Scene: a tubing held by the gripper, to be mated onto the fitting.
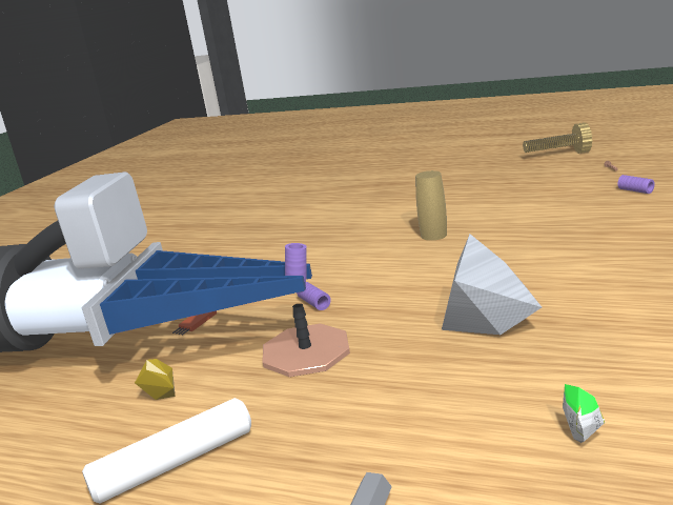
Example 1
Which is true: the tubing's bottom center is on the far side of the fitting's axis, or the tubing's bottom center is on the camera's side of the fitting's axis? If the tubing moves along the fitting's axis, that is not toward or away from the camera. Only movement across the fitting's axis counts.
camera's side

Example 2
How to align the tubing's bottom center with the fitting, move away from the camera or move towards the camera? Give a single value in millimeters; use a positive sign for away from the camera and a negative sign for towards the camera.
2.7

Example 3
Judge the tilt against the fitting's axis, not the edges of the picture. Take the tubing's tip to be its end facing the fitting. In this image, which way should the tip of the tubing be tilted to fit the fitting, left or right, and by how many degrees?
Right, 10 degrees

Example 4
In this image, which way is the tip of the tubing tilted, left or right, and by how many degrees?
Left, 10 degrees

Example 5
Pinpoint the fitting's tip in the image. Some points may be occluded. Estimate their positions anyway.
(297, 305)

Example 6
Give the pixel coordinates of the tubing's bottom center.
(295, 289)

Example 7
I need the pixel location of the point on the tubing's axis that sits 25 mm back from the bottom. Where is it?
(295, 246)

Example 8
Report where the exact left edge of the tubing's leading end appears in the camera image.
(284, 289)

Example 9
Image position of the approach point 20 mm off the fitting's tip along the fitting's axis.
(291, 273)

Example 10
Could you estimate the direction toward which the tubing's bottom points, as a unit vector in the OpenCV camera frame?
[-0.03, 0.94, 0.34]

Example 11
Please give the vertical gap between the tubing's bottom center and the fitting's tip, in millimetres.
11.6 mm

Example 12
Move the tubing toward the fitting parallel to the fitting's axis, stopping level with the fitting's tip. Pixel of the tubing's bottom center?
(298, 307)
